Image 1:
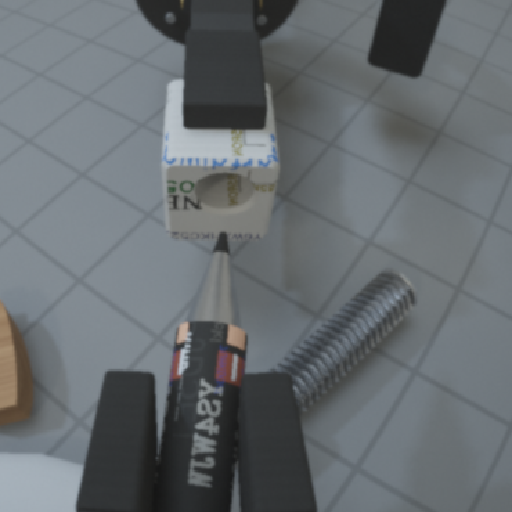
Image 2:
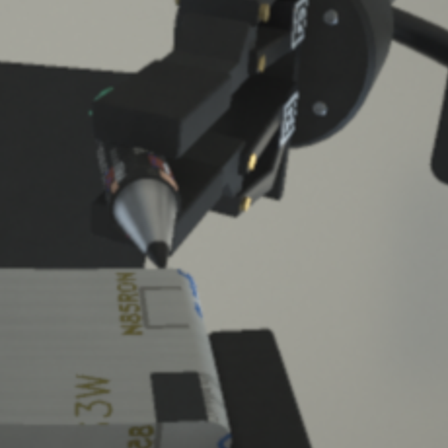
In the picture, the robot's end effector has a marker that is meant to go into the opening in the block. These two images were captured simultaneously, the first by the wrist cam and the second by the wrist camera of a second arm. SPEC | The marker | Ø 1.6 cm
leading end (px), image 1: [223, 233]
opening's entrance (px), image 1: [224, 194]
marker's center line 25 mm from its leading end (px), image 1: [212, 327]
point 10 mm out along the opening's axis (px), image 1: [224, 223]
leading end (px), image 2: [162, 267]
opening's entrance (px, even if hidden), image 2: [101, 337]
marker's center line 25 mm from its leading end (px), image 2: [146, 211]
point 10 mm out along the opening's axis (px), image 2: [99, 300]
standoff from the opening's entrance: 21 mm
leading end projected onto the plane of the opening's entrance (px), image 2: [176, 341]
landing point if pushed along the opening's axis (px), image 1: [222, 167]
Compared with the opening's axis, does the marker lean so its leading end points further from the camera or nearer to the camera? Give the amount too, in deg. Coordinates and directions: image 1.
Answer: nearer, 1.2 deg
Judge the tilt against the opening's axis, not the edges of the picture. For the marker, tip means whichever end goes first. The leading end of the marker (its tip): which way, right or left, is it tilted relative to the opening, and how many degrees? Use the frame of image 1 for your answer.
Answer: Right, 6.1°
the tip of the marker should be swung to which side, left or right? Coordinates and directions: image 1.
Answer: left
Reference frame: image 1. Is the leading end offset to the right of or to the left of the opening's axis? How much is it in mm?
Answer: 0 mm
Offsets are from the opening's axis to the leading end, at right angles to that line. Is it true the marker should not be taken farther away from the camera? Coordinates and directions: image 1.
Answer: No
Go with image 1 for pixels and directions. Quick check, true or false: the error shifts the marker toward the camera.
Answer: True
